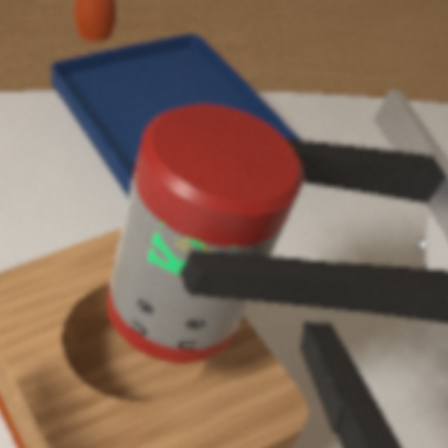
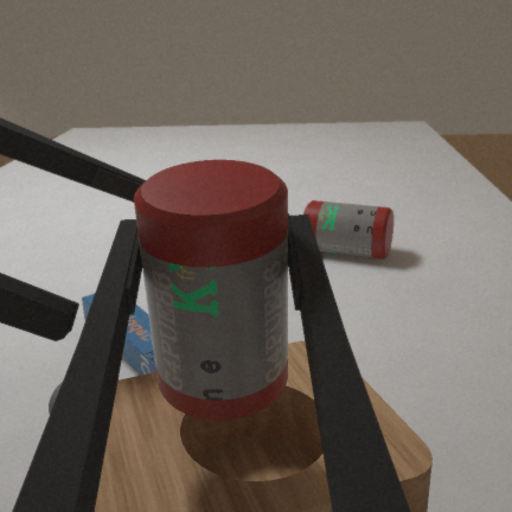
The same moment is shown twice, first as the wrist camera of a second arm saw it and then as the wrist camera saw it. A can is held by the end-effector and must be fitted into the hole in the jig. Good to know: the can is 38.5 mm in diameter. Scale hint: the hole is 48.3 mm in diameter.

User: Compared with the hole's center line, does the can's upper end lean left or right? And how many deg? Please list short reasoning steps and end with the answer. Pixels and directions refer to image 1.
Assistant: Leading end at [171, 312]
50 mm back along its center line: [213, 187]
If it were straight, that would be at [188, 187]
The difference has a component of 25.4 px right
At about 4.19 px/mm, that's 25.4 / 4.19 = 6.1 mm
Its upper end leans asin(6.1 / 50) = 7° that way, so its leading end points left
Answer: right, 7 deg

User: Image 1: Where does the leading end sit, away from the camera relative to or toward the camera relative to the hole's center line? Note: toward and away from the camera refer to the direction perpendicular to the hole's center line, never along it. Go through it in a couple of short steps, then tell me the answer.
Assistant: Image 1: leading end at [171, 312], hole at [136, 337]
Image 2: leading end at [223, 377], hole at [254, 425]
Let g be the gap along the axis, d the offset away from image 1's camera, and s the offset to the right in image 1
s ≈ 9.9 mm
In image 1 it looks 8.0 mm out along the axis: 0.57 g + 0.82 d - 0.03 s = 8.0
In image 2 it looks 13.8 mm out along the axis: 0.78 g - 0.16 d - 0.61 s = 13.8
Solving: g = 24.1 mm, d = -6.6 mm
Answer: toward

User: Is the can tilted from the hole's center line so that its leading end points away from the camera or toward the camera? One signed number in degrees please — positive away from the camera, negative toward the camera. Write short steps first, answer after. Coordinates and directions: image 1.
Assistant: Leading end at [171, 312]
50 mm back along its center line: [213, 187]
If it were straight, that would be at [188, 187]
The difference has a component of 3.5 px away from the camera
At about 2.8 px/mm, that's 3.5 / 2.8 = 1.2 mm
Its upper end leans asin(1.2 / 50) = 1° that way, so its leading end points toward the camera
Answer: -1

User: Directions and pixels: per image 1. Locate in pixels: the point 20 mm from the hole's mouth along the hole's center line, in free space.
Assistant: [139, 299]

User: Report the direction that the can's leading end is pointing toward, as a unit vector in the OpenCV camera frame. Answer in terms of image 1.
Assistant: [-0.13, 0.57, 0.81]

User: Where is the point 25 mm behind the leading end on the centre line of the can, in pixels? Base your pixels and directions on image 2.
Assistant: [218, 307]

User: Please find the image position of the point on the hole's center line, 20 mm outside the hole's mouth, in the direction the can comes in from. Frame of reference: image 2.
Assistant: [253, 372]

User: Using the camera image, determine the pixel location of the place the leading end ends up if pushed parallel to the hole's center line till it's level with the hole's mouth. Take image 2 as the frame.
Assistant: [226, 442]

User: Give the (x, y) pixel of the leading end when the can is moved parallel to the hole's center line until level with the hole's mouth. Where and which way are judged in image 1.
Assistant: [164, 357]
